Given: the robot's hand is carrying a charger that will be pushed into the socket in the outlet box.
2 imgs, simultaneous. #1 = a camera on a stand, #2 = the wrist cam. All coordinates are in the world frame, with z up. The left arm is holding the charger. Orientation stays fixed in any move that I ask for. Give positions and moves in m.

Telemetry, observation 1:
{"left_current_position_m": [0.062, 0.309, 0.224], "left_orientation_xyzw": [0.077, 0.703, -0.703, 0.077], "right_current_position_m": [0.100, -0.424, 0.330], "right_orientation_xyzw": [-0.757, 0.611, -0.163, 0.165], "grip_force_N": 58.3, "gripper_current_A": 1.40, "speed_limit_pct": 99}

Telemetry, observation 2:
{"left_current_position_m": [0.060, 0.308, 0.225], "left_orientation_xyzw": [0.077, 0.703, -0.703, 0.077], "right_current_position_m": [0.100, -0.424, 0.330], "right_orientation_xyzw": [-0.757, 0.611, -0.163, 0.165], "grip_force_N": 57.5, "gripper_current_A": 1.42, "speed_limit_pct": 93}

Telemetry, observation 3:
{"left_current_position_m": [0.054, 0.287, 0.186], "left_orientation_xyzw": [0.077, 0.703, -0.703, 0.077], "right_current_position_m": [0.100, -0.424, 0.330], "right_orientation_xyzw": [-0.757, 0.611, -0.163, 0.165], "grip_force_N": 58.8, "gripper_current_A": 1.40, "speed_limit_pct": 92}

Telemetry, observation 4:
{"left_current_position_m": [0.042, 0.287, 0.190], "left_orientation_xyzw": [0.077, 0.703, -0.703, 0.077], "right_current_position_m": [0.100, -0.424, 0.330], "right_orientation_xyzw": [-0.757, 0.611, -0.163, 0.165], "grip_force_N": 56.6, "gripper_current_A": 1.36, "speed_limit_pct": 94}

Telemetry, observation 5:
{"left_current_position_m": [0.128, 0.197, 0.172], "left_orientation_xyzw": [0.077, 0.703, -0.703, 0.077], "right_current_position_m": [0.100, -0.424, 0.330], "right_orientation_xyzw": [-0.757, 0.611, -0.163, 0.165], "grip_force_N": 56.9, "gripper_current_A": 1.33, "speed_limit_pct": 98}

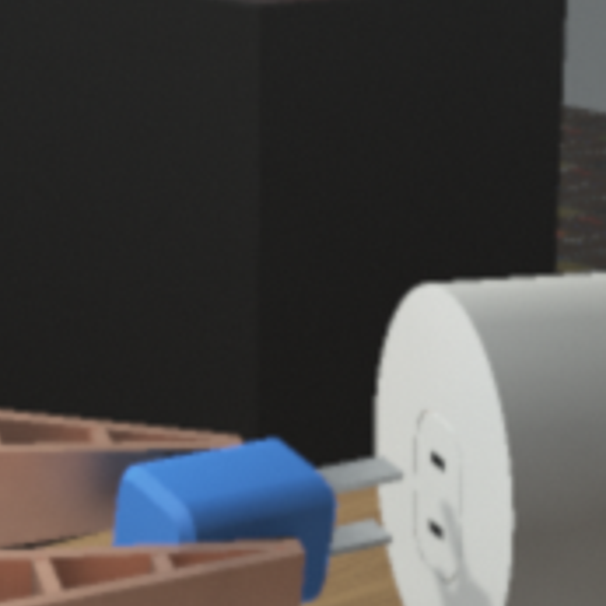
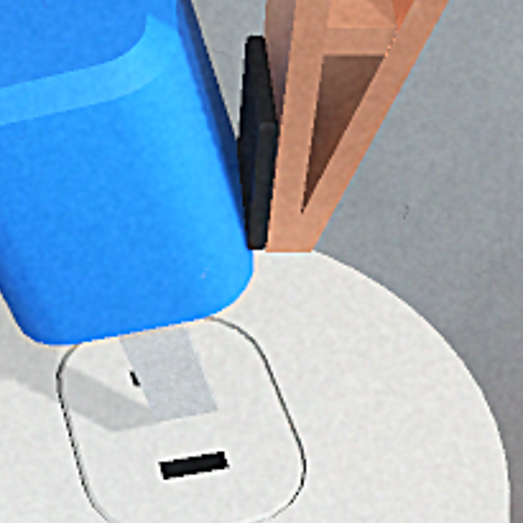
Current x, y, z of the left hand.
[0.128, 0.197, 0.172]
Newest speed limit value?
98%
